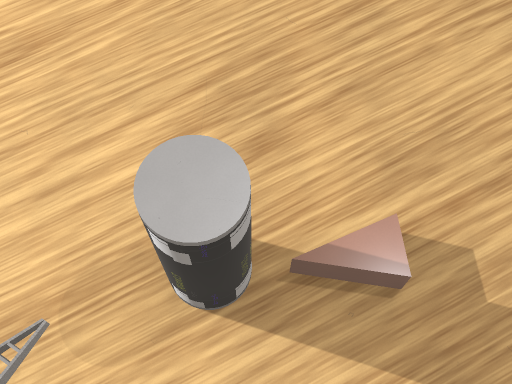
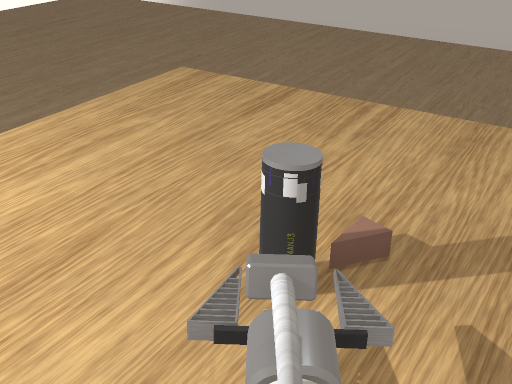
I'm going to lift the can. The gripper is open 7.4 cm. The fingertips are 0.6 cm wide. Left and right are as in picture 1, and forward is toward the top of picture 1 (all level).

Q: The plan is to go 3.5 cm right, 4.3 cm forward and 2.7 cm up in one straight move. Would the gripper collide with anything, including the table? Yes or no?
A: No
